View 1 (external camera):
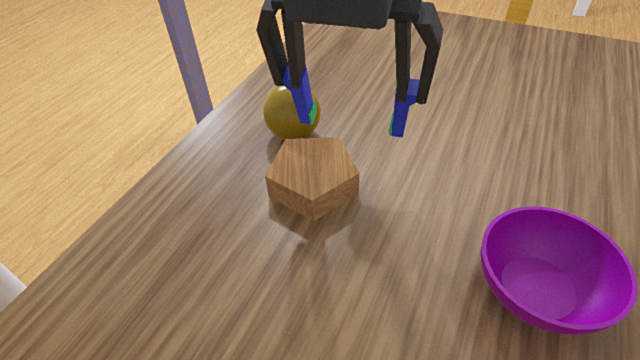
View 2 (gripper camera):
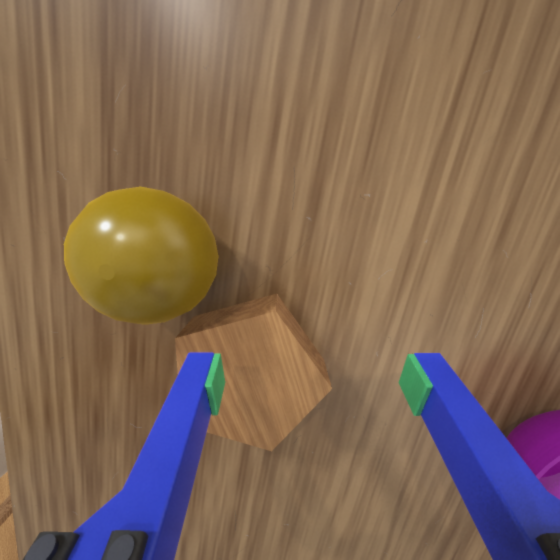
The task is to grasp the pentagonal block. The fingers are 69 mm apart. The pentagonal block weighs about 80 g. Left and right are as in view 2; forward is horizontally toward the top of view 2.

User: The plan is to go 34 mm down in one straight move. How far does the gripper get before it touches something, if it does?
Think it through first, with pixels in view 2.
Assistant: Path of the gripper's tip: (312, 367) to (305, 329)
Height above the table: 57 mm to 24 mm
After 28 mm, a finger hits the pentagonal block at (230, 347).
Answer: About 28 mm
